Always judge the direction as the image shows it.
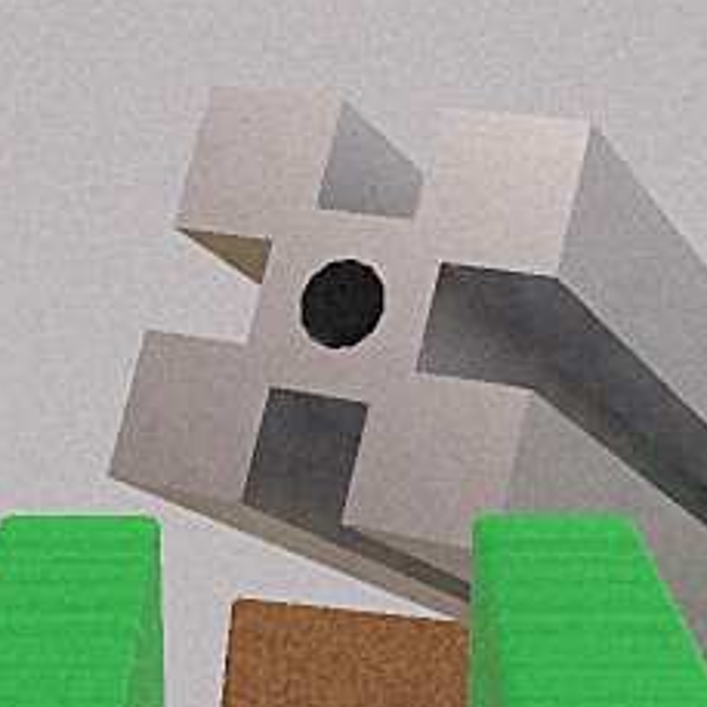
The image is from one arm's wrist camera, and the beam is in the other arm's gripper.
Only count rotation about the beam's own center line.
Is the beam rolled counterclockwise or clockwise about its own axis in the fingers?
Counterclockwise
